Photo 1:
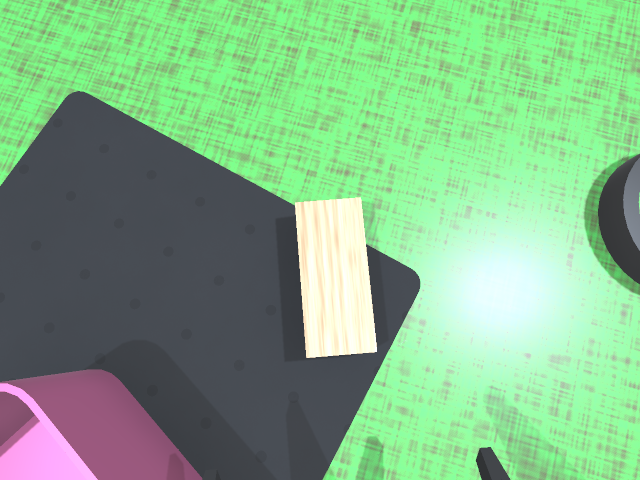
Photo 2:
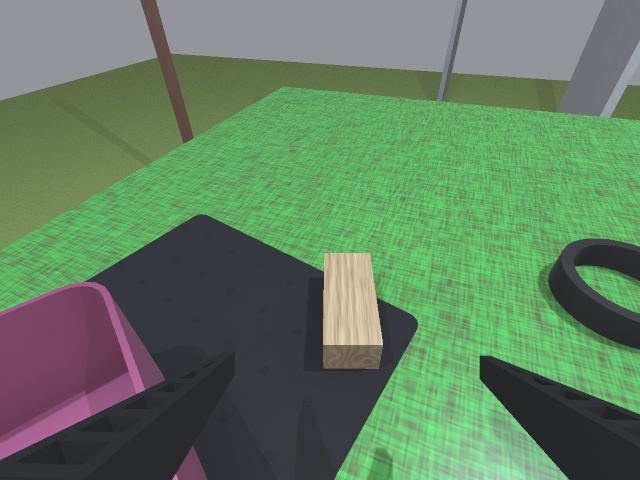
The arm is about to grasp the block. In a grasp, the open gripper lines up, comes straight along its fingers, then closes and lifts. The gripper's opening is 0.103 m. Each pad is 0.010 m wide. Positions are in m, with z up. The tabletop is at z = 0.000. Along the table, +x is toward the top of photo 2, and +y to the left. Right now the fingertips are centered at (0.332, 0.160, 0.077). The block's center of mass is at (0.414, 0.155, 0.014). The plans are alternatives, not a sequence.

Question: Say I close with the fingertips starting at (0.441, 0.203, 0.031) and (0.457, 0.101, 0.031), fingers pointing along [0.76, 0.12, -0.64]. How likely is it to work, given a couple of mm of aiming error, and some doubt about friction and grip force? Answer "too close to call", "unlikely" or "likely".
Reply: too close to call

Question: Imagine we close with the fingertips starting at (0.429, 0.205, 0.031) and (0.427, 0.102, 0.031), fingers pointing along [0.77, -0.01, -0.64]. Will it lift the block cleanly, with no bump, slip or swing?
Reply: No

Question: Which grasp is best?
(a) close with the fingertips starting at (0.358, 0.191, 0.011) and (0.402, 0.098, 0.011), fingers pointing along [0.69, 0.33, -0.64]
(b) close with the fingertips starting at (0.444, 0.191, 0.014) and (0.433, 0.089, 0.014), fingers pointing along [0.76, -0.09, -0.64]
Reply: (b)

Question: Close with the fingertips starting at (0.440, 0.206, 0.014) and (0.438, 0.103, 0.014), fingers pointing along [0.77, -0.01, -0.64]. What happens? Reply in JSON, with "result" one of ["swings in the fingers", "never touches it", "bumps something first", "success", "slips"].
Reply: {"result": "success"}

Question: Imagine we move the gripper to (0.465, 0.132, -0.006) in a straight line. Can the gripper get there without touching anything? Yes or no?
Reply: No

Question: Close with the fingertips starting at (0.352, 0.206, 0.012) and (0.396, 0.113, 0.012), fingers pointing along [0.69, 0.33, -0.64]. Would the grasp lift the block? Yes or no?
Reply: No

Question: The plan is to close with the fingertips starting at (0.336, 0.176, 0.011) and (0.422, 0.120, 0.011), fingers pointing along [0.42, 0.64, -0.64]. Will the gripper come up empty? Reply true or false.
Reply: true

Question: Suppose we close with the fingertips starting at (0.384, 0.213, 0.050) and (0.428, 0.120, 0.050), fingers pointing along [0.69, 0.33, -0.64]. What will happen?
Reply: The fingers miss it, and close on air.
